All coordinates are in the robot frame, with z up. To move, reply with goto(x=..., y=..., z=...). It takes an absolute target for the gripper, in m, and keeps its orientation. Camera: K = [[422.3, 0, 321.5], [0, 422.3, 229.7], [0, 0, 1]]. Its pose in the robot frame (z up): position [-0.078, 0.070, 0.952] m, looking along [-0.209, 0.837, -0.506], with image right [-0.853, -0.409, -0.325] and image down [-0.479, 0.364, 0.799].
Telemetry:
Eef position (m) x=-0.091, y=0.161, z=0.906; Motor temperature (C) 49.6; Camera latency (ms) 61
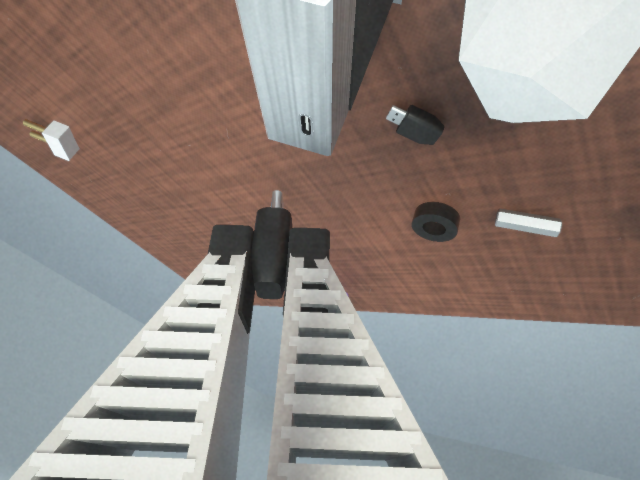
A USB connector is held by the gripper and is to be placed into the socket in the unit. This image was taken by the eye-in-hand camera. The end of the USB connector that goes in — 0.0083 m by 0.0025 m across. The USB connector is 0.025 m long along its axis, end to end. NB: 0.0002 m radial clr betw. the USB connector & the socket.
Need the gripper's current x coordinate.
-0.091
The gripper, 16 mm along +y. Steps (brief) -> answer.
Now at x=-0.091, y=0.161, z=0.906
Move by x=0.000, y=0.016, z=0.000
x: -0.091 + 0.000 = -0.091
y: 0.161 + 0.016 = 0.177
z: 0.906 + 0.000 = 0.906
=> goto(x=-0.091, y=0.177, z=0.906)
